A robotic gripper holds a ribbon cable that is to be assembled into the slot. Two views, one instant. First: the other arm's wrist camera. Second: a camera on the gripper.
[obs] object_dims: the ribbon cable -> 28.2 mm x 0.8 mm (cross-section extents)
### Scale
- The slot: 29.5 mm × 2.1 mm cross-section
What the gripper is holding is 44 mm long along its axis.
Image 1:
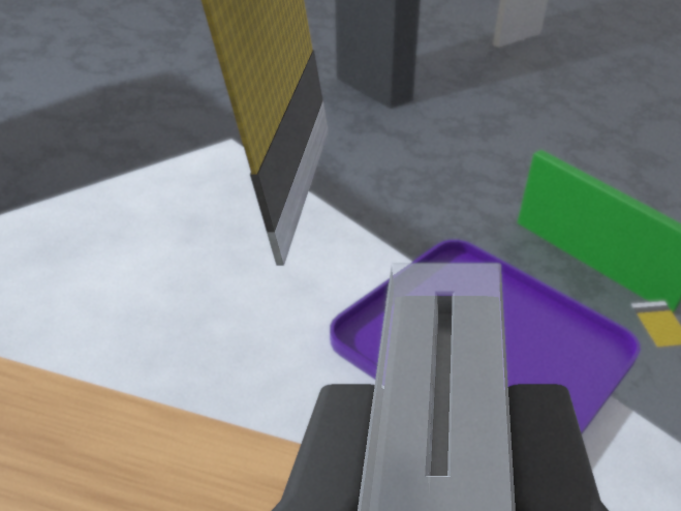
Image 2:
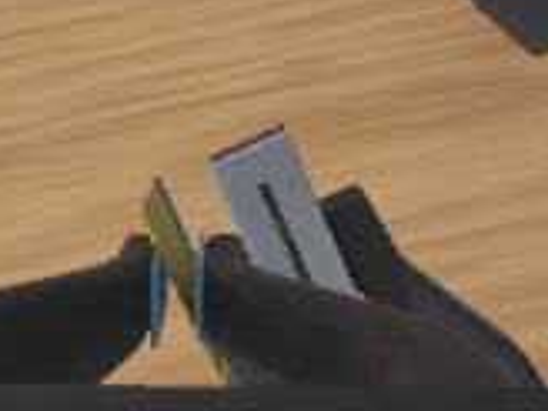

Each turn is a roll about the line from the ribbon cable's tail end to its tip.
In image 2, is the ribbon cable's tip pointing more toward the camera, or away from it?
Away
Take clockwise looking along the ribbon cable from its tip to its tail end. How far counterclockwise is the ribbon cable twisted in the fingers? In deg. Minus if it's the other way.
-24.8
